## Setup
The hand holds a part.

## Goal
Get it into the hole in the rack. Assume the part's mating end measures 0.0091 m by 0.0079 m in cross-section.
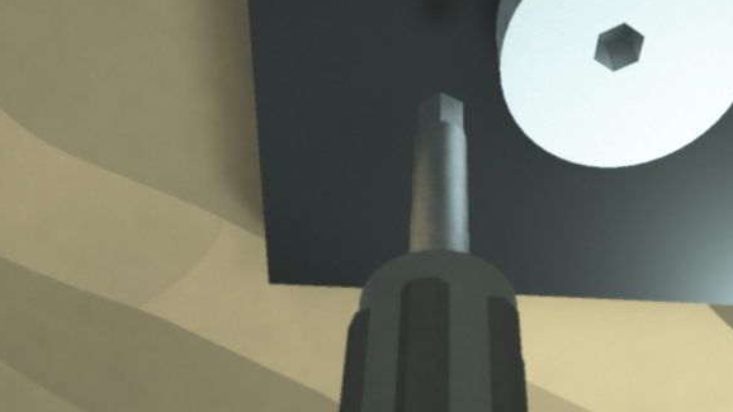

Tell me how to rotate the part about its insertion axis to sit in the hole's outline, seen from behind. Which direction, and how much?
Clockwise, 5 degrees
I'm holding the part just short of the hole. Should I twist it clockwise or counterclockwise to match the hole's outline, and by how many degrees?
Clockwise, 5 degrees.
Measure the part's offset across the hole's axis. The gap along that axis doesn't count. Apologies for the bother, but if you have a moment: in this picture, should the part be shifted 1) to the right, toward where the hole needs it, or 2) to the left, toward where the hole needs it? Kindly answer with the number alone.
1
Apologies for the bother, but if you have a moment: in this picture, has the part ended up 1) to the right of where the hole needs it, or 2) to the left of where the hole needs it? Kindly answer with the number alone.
2
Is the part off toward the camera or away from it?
away
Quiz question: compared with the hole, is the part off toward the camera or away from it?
Away from it
